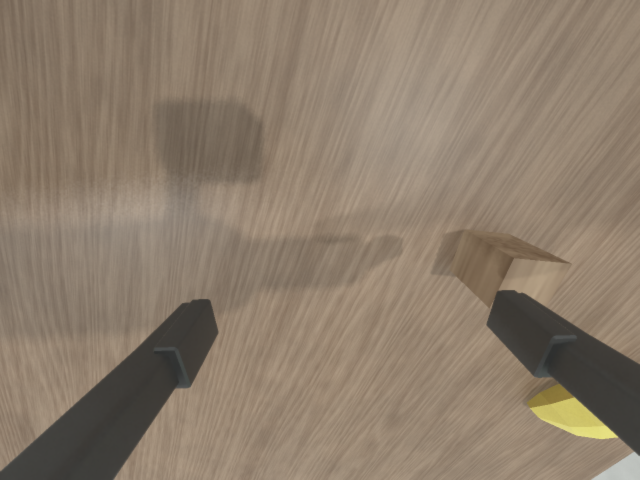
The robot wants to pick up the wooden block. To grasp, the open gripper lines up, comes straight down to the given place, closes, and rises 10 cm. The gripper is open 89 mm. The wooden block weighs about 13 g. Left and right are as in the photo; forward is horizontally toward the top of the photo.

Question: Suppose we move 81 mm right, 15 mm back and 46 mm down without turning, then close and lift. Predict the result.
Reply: It's held firmly, and lifts cleanly.
